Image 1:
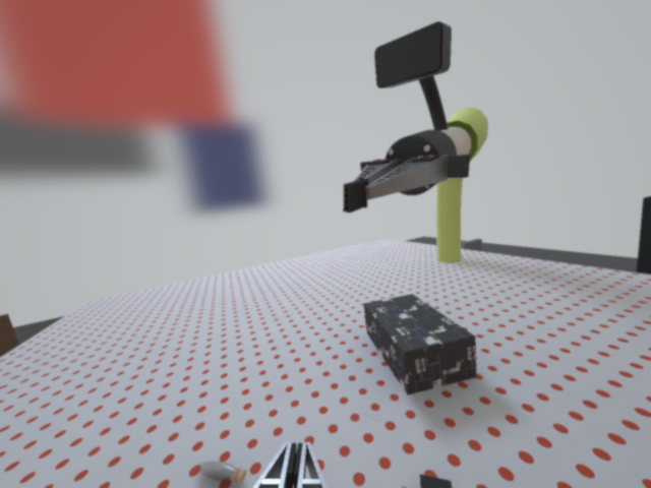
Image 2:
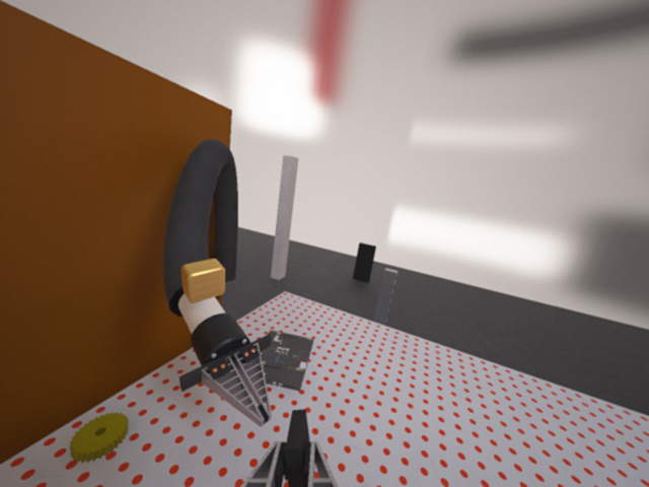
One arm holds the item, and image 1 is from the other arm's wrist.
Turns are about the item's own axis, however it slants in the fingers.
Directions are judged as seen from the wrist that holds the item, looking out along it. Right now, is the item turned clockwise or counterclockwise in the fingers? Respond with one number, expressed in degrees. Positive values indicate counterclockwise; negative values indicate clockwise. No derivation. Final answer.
6
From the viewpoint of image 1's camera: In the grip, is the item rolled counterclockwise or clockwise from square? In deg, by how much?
6° clockwise
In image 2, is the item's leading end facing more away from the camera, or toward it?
away
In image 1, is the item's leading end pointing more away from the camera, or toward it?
toward
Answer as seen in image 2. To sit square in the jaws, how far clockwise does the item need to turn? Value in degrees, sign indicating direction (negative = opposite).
6
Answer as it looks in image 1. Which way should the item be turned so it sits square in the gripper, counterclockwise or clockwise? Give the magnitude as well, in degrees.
6° counterclockwise
